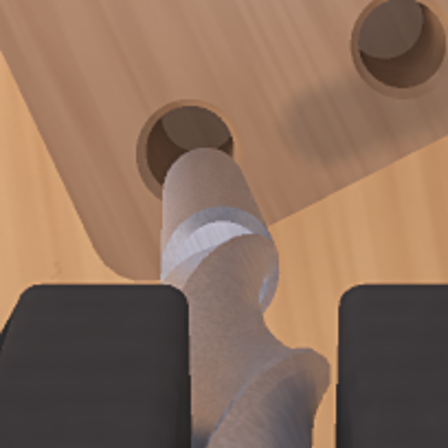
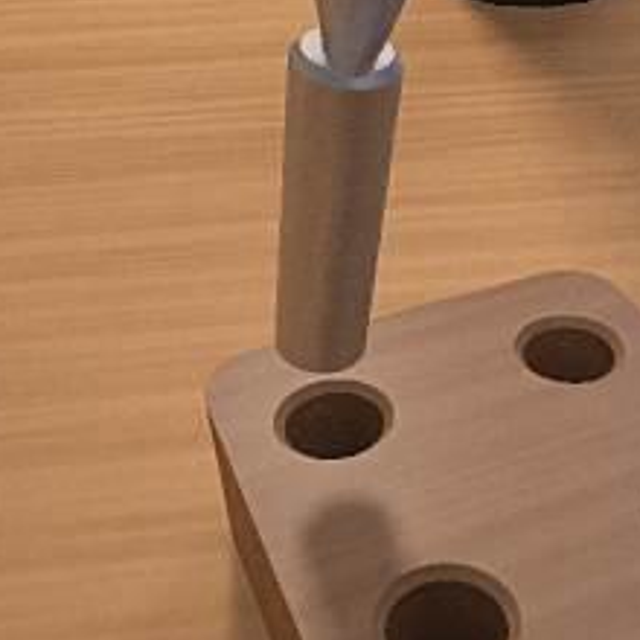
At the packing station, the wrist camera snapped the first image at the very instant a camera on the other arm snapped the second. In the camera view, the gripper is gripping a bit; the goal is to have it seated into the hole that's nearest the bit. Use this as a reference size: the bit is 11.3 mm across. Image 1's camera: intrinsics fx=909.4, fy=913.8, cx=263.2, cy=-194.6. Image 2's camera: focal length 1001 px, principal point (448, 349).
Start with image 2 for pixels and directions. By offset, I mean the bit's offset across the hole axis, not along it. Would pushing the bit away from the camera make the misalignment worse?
No
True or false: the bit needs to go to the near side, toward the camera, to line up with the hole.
False
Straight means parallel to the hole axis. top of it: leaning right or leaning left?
right
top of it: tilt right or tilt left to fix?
left
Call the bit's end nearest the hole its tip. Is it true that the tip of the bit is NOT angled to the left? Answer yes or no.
no
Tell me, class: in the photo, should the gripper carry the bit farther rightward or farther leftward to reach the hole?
It should carry it farther rightward.
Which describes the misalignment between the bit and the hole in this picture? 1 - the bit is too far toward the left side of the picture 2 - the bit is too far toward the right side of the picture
1
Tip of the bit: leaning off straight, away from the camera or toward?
Away
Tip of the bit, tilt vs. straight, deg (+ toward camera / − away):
-8°
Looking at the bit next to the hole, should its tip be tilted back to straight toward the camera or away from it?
Its tip should be tilted back toward the camera.
